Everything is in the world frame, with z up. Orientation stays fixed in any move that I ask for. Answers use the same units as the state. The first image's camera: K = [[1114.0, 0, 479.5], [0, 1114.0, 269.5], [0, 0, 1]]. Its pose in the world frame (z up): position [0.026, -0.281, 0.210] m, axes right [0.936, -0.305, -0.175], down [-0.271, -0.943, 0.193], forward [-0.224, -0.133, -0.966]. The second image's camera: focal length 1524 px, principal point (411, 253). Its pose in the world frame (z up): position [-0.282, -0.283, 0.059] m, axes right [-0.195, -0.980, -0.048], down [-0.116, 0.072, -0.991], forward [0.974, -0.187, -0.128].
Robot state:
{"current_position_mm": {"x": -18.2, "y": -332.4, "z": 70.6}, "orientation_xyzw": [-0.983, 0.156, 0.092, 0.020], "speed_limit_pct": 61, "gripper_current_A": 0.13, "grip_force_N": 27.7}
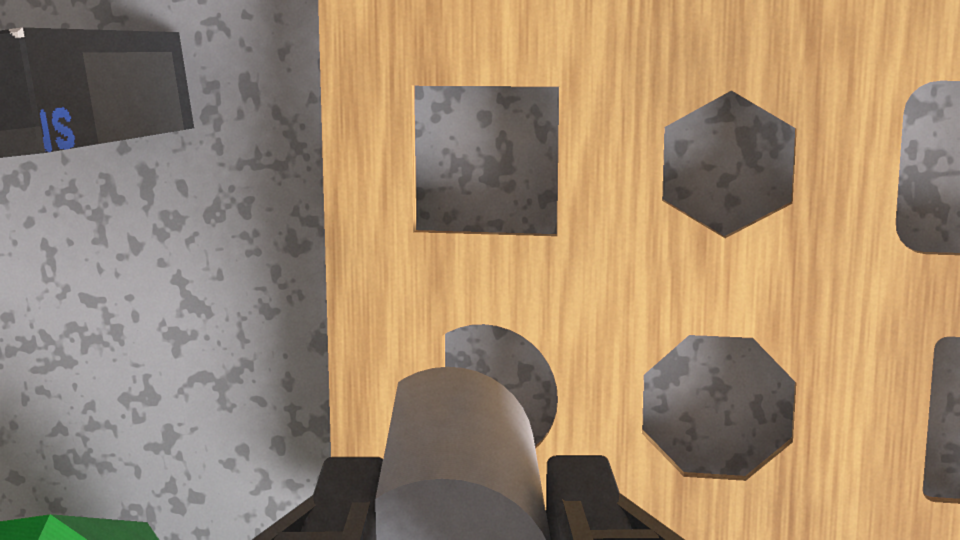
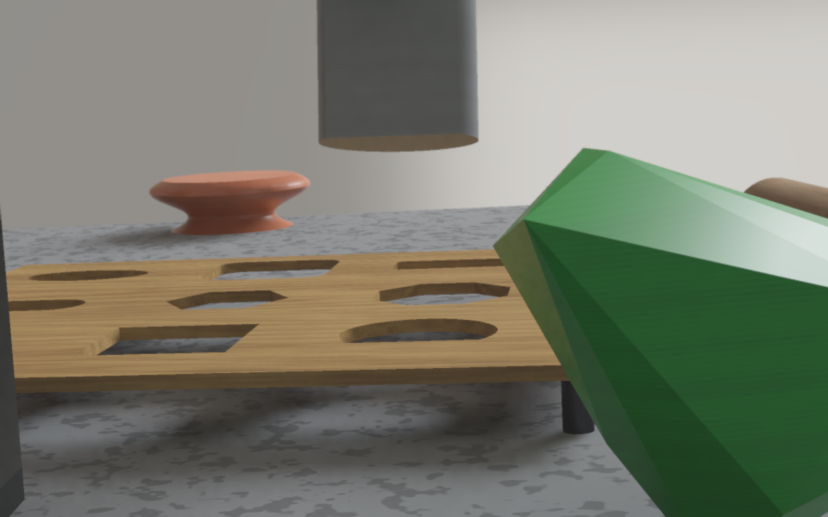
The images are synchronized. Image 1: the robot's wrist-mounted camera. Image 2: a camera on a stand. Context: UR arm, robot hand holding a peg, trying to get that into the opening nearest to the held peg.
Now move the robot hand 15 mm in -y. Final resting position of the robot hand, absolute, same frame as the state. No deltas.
{"x": -18.2, "y": -347.4, "z": 70.6}
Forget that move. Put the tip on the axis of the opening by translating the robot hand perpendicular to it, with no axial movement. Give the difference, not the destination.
{"x": -0.4, "y": -1.6, "z": 0.0}
